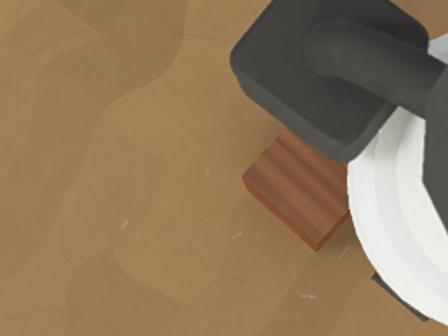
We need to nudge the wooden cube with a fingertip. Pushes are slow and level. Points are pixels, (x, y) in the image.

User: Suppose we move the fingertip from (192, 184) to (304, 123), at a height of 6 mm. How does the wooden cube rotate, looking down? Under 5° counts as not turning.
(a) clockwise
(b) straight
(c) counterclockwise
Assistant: a
